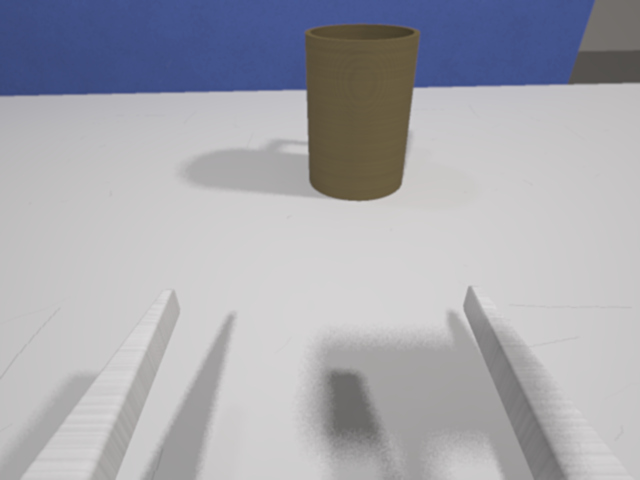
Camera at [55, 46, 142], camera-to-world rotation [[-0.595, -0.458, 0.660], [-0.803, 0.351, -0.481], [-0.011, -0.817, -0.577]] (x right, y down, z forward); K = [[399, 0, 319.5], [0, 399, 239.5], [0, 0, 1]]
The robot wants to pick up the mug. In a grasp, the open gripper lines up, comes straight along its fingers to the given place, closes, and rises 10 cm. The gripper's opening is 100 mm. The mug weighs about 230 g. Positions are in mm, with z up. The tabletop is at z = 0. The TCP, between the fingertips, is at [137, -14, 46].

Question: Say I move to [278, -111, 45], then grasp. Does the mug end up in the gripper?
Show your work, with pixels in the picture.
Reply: Open fingertips: [241, 128] and [384, 127]
Their height above the table: 45 mm
Way in: a finger hits the mug at [388, 140].
Answer: No.
